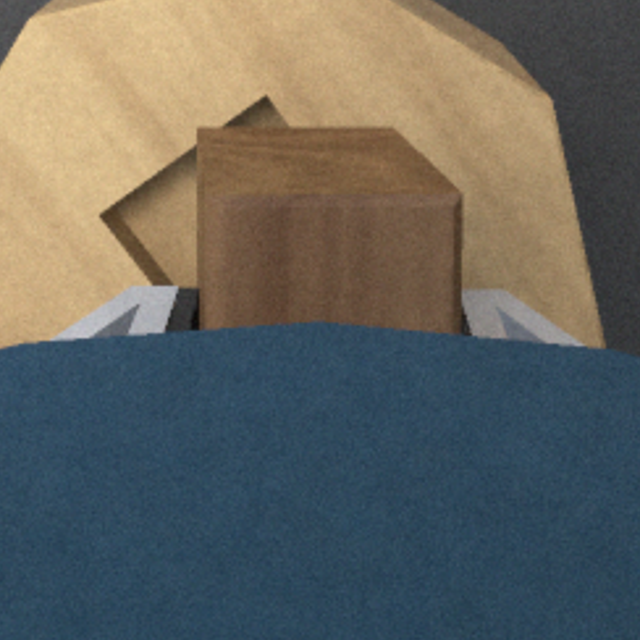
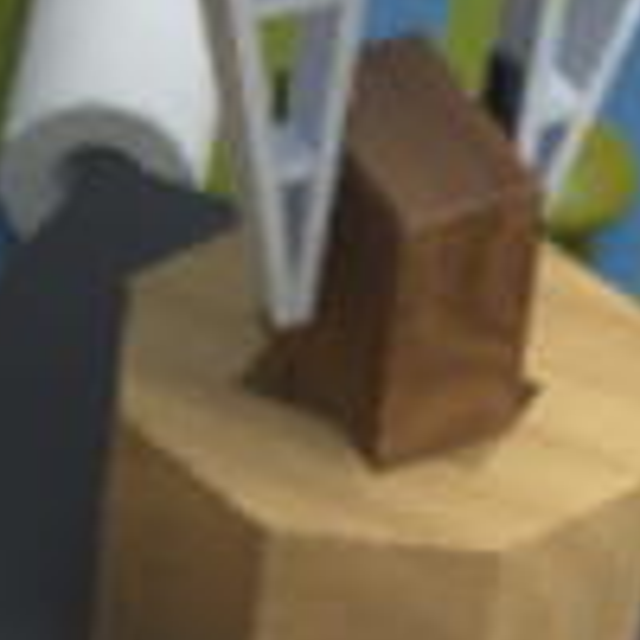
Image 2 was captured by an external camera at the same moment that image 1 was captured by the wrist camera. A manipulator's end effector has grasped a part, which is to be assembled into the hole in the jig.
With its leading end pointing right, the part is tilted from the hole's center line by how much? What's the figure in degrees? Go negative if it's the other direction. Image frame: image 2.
+1
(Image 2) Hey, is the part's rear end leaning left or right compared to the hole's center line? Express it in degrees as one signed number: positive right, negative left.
-1
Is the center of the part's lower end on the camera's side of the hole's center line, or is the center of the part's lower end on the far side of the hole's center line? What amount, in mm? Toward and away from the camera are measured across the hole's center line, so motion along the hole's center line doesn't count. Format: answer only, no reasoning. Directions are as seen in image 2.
0.9 mm to the camera's side
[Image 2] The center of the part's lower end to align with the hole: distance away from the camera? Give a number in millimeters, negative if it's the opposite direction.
+0.9
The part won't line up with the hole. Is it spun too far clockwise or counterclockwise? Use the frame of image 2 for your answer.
It's spun 37° too far clockwise.
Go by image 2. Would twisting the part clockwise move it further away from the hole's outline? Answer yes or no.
Yes
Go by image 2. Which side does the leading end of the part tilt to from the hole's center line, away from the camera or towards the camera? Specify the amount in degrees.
5° away
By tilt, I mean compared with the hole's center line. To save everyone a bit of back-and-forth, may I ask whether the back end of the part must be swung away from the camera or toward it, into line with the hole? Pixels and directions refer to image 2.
Away
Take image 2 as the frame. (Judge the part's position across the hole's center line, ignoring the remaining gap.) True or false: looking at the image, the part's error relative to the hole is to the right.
False
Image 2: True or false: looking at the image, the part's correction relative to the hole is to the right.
True
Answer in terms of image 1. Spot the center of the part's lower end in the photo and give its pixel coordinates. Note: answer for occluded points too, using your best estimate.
(293, 284)
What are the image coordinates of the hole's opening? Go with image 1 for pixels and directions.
(280, 284)
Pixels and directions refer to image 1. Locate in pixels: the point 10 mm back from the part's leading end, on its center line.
(304, 315)
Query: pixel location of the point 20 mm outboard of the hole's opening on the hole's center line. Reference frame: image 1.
(279, 371)
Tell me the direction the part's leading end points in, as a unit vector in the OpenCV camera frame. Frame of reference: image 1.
[-0.12, -0.10, 0.99]
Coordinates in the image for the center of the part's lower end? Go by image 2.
(383, 378)
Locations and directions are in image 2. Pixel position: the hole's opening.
(388, 385)
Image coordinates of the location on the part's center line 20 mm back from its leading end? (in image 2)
(400, 220)
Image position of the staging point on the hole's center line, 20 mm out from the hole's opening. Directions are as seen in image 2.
(413, 216)
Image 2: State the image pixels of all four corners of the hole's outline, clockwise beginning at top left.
(303, 300), (545, 385), (476, 473), (231, 386)
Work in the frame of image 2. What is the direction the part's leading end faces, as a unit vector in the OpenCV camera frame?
[0.01, 0.62, 0.79]
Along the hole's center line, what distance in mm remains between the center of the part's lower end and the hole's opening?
1.4 mm
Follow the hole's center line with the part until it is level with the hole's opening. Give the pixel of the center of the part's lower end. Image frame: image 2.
(381, 390)
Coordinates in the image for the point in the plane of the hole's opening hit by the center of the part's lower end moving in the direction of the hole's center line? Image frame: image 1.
(293, 279)
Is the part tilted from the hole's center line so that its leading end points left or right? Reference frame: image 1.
Left
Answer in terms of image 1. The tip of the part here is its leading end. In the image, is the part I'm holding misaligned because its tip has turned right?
No
